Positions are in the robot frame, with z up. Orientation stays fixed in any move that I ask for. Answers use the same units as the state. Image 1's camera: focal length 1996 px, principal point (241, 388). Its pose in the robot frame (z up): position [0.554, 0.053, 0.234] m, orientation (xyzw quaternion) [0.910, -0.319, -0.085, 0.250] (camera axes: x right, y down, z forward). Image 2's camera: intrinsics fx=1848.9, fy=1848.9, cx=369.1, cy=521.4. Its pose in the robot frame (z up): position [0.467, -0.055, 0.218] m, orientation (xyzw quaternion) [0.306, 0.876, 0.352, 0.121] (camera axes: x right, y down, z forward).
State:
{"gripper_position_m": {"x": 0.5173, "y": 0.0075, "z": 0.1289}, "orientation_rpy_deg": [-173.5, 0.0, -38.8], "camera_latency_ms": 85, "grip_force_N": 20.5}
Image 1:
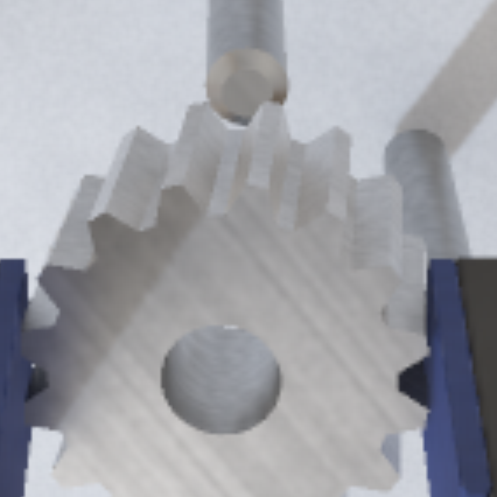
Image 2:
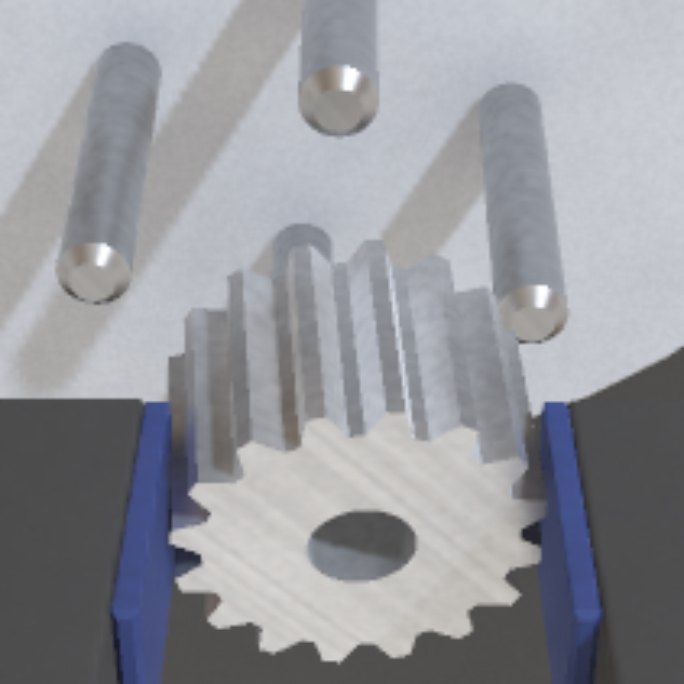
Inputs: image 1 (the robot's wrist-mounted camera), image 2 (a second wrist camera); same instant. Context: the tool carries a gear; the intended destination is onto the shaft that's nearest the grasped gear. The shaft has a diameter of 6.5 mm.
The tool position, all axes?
{"x": 0.5173, "y": 0.0075, "z": 0.1289}
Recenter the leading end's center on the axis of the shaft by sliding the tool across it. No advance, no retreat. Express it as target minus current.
{"x": 0.0001, "y": -0.0009, "z": 0.0000}
